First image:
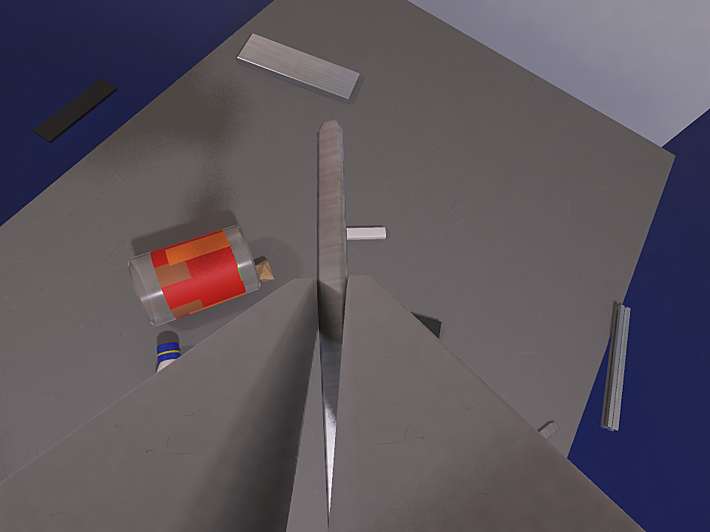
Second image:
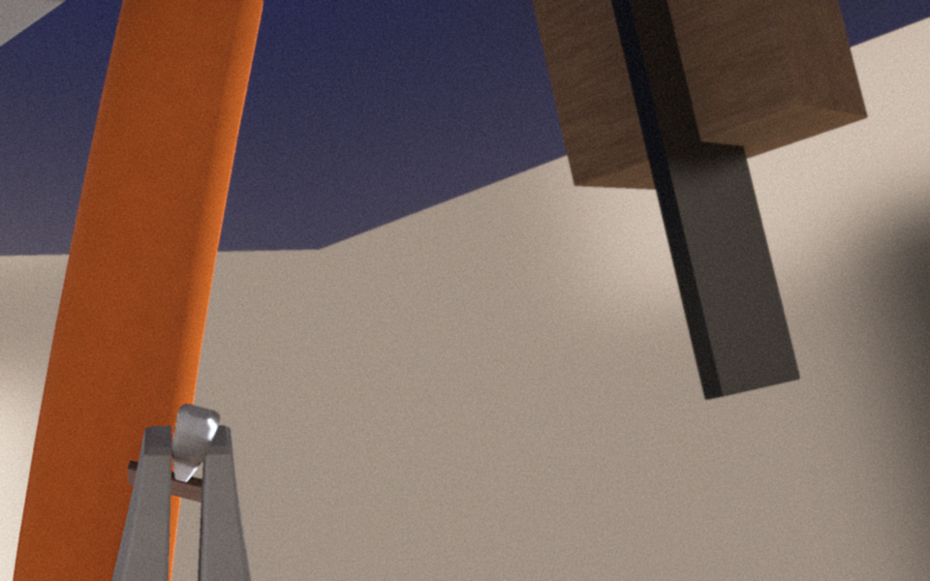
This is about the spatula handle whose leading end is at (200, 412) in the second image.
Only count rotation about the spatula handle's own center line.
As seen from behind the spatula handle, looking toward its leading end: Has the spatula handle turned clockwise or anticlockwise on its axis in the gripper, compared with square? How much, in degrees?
16 degrees anticlockwise
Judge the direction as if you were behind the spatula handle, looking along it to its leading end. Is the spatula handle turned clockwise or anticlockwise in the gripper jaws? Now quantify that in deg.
16 degrees anticlockwise
